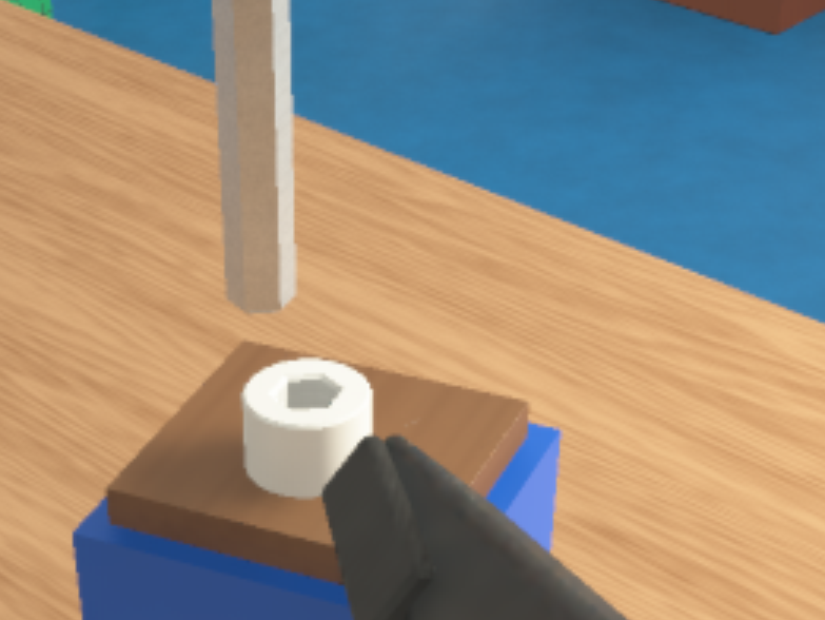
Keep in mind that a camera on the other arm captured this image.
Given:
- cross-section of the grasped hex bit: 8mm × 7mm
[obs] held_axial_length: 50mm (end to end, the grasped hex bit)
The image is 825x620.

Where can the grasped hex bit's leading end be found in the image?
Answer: [261, 300]

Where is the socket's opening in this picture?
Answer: [306, 391]

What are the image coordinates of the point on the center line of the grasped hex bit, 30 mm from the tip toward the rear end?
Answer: [252, 43]

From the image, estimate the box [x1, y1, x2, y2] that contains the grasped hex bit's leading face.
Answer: [232, 286, 289, 313]

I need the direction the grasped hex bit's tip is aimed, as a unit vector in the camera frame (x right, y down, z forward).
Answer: [0.06, 0.74, 0.67]

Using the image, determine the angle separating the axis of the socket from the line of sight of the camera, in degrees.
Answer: 58°

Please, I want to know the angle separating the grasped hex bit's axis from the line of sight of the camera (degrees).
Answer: 61°

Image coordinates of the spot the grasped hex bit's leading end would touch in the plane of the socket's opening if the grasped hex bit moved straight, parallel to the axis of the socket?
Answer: [266, 445]

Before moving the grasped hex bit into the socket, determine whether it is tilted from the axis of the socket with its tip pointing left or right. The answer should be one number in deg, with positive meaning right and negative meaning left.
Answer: 0

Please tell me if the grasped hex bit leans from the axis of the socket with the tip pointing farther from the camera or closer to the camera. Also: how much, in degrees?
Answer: 0°

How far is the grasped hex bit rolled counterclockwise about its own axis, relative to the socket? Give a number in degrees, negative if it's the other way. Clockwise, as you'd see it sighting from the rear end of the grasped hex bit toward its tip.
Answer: 0

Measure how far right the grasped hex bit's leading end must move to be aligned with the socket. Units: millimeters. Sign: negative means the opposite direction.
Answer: +5.2

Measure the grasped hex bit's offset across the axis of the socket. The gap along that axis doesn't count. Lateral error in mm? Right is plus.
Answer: -5.2 mm

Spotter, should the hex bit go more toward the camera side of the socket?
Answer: No

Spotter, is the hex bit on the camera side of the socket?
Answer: Yes
